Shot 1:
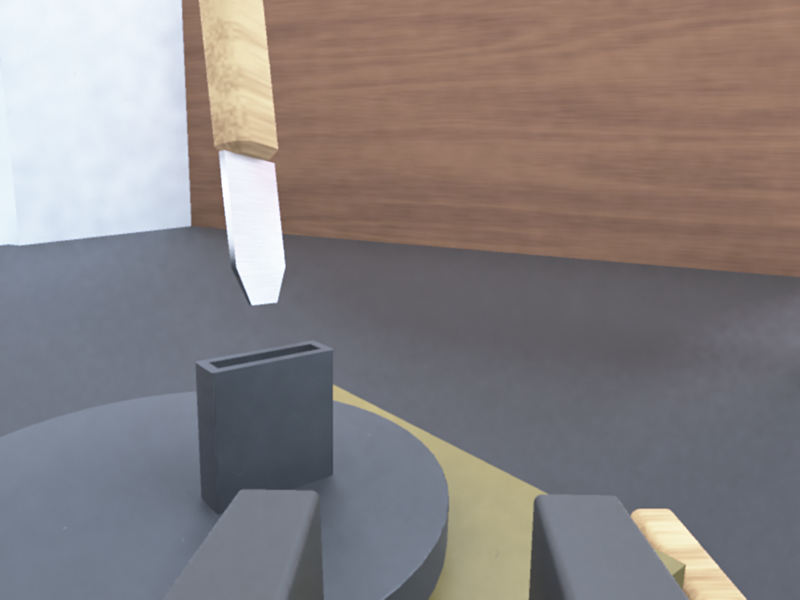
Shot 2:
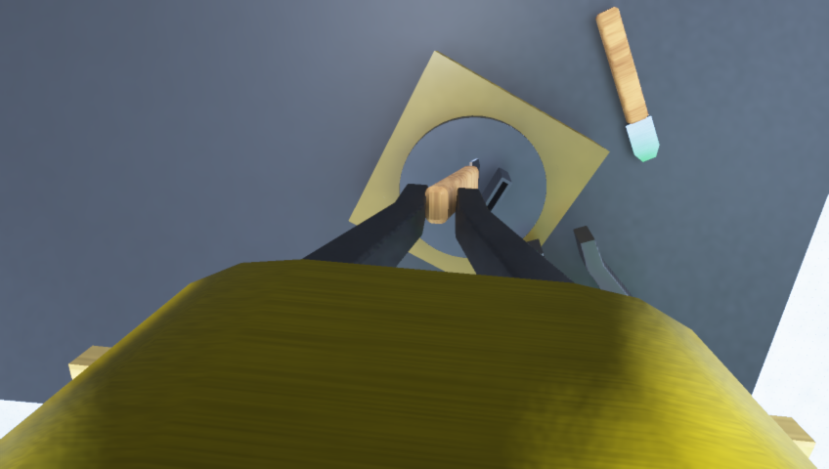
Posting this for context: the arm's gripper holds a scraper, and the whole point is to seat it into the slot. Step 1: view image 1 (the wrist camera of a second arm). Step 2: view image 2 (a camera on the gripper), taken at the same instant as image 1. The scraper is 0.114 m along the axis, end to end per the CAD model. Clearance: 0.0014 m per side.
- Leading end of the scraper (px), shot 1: [263, 303]
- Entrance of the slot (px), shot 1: [267, 355]
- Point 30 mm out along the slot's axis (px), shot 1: [264, 193]
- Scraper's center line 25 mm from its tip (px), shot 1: [251, 188]
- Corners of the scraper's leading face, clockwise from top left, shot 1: [249, 305], [274, 302], [276, 302], [251, 305]
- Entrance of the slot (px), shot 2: [496, 196]
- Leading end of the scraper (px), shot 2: [479, 172]
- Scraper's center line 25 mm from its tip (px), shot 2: [472, 177]
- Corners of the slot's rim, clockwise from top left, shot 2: [503, 181], [508, 184], [490, 211], [485, 208]
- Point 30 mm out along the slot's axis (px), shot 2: [500, 211]
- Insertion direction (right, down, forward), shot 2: [0.10, -0.38, 0.92]
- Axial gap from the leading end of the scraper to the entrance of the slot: 5 mm
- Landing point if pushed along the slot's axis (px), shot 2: [478, 170]
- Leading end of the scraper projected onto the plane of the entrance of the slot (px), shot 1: [264, 326]
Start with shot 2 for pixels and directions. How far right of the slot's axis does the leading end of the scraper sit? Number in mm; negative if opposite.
-8
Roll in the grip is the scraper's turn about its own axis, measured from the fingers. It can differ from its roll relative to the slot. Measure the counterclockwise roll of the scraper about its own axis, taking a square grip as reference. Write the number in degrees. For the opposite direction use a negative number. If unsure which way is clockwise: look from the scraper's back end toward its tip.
4
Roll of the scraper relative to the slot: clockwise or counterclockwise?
Counterclockwise
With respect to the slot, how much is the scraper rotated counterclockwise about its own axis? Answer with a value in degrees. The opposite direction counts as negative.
30
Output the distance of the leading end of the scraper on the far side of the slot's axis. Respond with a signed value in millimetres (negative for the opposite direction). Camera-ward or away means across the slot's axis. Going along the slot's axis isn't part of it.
-19
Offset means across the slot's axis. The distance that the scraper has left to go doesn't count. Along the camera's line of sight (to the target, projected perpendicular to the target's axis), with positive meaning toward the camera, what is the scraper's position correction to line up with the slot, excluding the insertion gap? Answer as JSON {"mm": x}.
{"mm": -19}
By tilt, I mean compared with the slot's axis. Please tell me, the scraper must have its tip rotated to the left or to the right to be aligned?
To the left.
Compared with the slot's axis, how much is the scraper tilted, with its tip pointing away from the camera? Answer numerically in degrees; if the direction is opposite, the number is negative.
10
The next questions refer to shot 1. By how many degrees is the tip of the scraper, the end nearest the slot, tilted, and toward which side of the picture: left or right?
5° to the right
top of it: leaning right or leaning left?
left
